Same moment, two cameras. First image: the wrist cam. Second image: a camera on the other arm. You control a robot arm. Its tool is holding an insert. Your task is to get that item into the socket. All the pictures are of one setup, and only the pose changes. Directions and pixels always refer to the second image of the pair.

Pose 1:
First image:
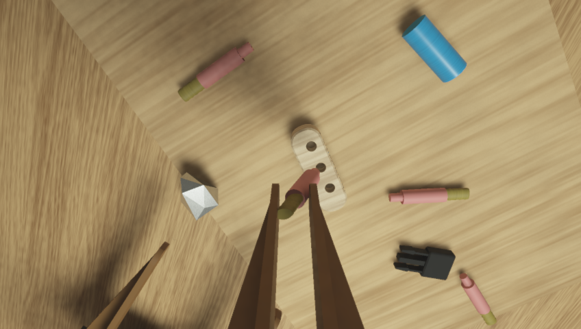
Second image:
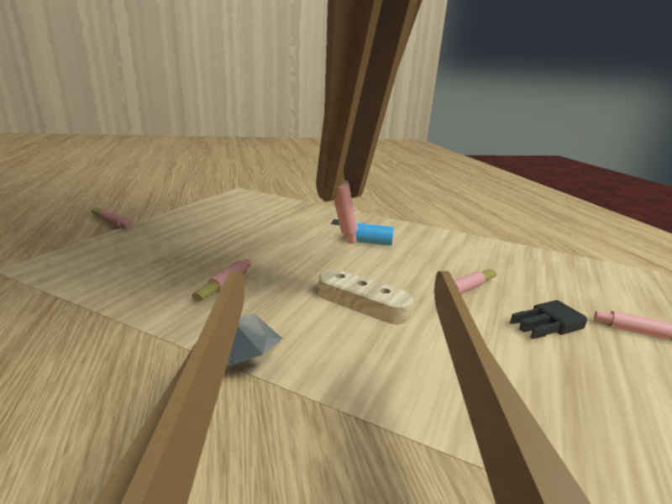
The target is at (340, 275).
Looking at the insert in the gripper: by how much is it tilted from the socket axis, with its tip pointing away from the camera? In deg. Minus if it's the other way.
11

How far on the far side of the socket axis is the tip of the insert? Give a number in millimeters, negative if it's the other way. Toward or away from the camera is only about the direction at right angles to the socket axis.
-6.4

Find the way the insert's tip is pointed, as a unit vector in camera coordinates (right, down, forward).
[0.20, 0.81, 0.55]

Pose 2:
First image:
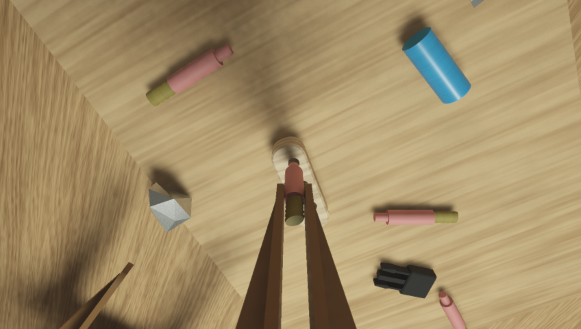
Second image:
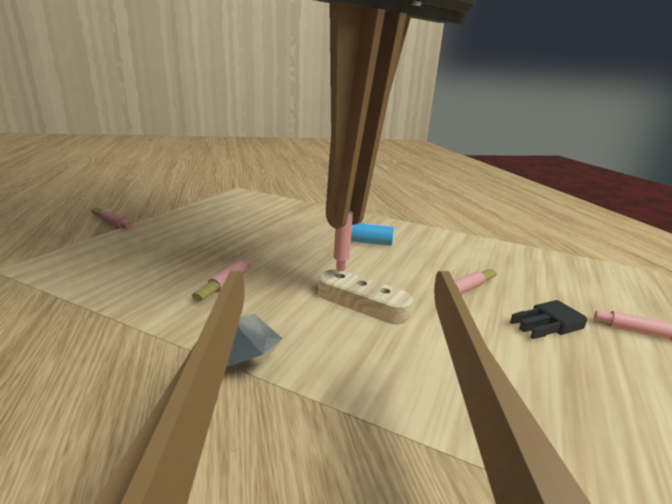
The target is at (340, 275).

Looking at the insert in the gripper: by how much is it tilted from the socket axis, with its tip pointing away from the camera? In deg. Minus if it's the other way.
0

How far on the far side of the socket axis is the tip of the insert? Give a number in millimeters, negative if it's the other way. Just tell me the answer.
0.1

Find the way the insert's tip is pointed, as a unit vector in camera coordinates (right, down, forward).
[-0.06, 0.91, 0.41]

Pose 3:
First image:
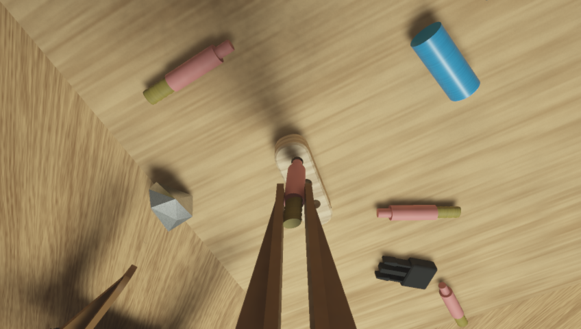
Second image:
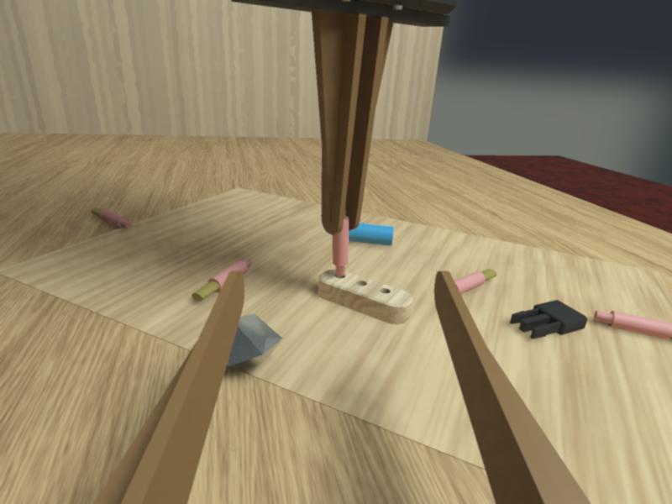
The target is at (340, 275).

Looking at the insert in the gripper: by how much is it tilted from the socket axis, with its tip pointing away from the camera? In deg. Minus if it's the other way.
3

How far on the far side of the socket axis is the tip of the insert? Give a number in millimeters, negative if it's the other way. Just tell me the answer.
-0.2

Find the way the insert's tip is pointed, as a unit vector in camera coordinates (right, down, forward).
[0.00, 0.89, 0.45]

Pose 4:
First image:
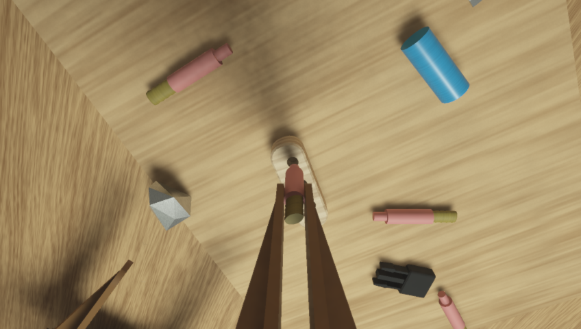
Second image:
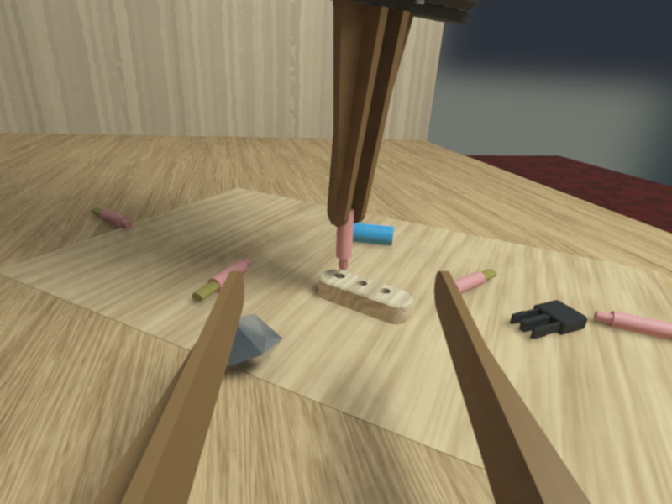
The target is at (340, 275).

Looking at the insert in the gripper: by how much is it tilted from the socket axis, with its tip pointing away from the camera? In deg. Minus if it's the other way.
-1

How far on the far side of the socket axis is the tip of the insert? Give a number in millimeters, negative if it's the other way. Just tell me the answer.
-0.3

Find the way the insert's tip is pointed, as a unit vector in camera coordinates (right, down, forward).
[-0.03, 0.92, 0.39]

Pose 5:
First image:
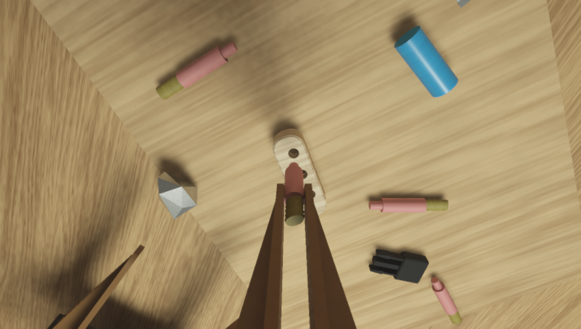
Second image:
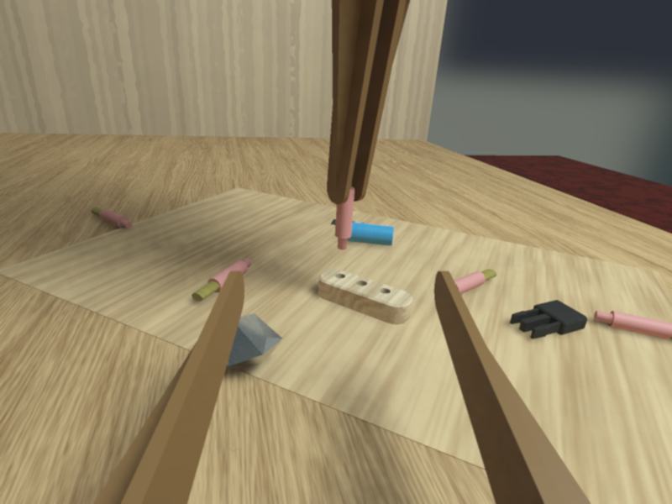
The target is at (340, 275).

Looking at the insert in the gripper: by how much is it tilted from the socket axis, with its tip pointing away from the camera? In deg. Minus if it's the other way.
0

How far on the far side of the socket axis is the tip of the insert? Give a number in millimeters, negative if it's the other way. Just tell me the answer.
0.0

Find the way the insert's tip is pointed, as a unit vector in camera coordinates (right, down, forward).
[-0.06, 0.91, 0.41]
